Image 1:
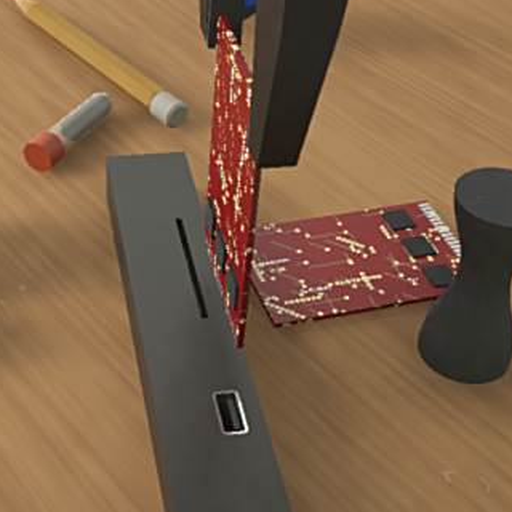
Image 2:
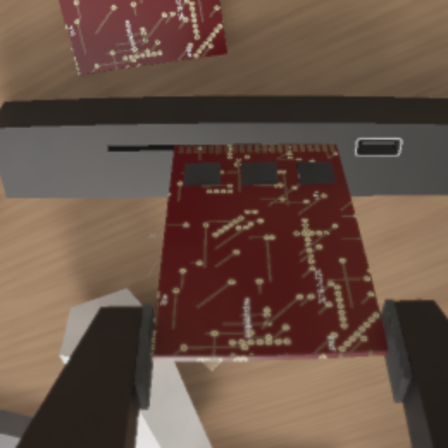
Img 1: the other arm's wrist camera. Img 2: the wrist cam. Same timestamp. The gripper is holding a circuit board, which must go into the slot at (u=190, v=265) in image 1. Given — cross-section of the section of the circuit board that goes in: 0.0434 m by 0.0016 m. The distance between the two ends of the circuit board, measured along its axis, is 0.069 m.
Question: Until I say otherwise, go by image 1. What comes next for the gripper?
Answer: Shift the circuit board 9.1 mm left and 18.1 mm away from the camera. Then push it straight in.
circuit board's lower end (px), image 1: (222, 291)
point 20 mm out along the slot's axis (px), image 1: (194, 208)
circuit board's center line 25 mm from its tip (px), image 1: (228, 215)
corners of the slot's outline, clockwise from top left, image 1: (175, 218), (181, 218), (208, 317), (201, 318)
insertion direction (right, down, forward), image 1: [-0.02, 0.79, 0.61]
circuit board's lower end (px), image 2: (255, 146)
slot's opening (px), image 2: (184, 147)
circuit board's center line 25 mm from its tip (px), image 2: (260, 205)
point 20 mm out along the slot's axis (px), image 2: (180, 190)
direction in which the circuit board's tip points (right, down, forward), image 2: [0.00, -0.61, 0.80]
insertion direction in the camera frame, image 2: [0.00, -0.61, 0.80]
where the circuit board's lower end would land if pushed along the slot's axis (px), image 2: (254, 132)
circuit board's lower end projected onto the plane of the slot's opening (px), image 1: (220, 311)
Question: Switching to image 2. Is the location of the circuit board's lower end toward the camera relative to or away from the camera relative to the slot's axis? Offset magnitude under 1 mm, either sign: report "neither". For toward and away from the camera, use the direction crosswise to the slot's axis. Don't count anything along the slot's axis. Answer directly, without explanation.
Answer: toward
